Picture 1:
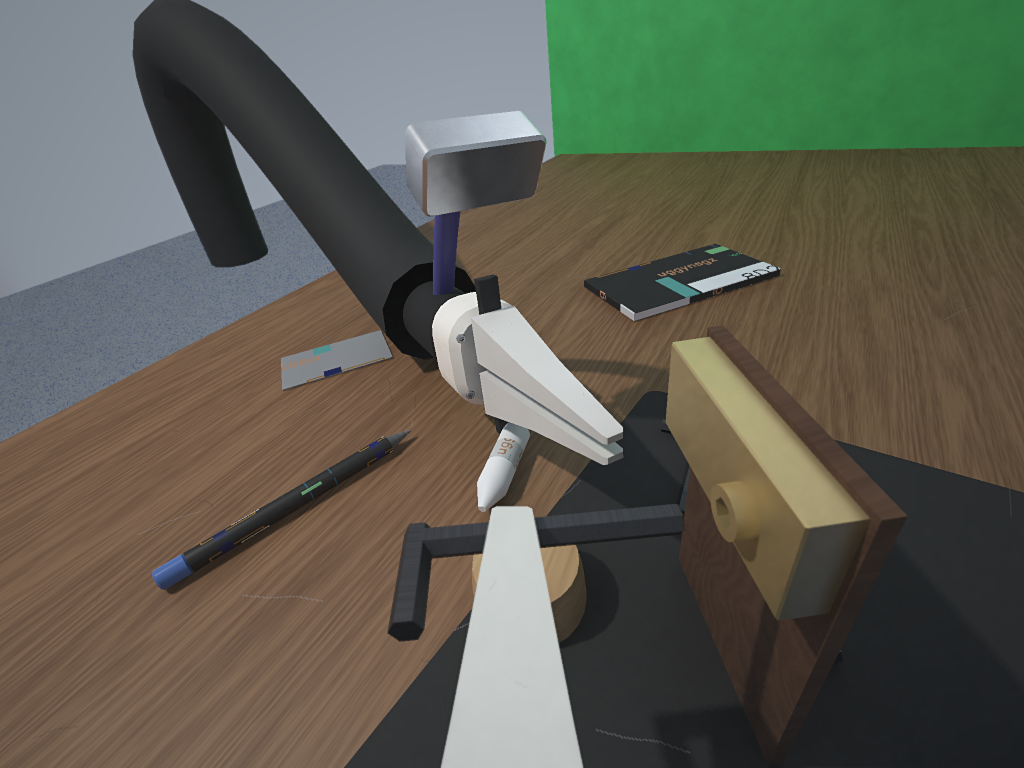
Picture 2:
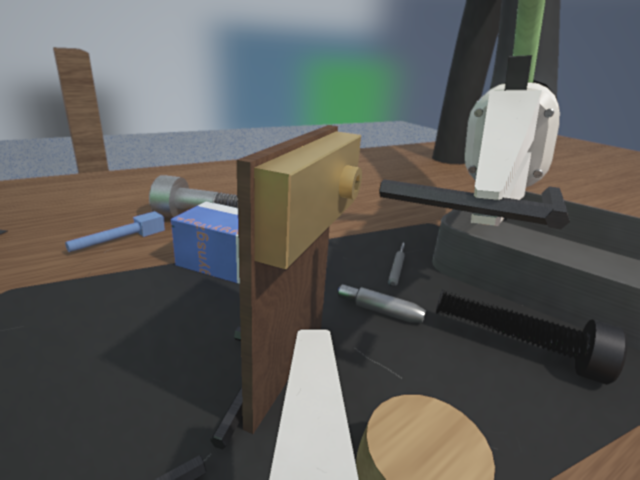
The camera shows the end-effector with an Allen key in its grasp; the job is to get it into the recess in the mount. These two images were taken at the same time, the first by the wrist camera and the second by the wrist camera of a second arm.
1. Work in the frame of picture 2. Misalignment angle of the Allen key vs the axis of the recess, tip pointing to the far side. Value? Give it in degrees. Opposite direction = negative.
+2
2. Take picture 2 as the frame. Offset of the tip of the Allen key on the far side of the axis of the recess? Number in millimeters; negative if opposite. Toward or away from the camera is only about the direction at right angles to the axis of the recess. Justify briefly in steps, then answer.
Picture 2: tip at x=381, y=188, recess at x=357, y=183
Picture 1: tip at x=679, y=519, recess at x=722, y=512
Let g be the gap along the axis, d the offset away from picture 2's camera, and s the offset downward in picture 2
s ≈ 0.0 mm
In picture 2 it looks 10.1 mm out along the axis: 0.97 g + 0.25 d = 10.1
In picture 1 it looks -0.1 mm across the axis (down is positive): 0.94 d + 0.34 s = -0.1
Solving: g = 10.4 mm, d = -0.1 mm
Final answer: -0.1
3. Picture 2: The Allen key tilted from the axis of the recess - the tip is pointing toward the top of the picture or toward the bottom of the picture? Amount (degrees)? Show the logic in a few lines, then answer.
Tip at x=381, y=188
50 mm back along its center line: x=515, y=209
If it were straight, that would be at x=513, y=212
The difference has a component of 3.2 px toward the top of the picture
At about 2.77 px/mm, that's 3.2 / 2.77 = 1.2 mm
Its tail end leans asin(1.2 / 50) = 1° that way, so its tip points toward the bottom of the picture
Final answer: down, 1°
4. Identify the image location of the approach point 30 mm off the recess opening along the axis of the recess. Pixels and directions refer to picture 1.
x=599, y=531
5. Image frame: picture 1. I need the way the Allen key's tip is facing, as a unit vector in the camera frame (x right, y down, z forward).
[1.00, -0.10, 0.00]
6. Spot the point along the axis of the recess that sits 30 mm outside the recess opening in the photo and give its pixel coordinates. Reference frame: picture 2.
x=429, y=196
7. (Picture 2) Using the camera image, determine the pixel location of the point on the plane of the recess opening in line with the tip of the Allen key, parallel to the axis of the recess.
x=356, y=183
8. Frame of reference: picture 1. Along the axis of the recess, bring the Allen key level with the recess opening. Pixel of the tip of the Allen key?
x=722, y=512
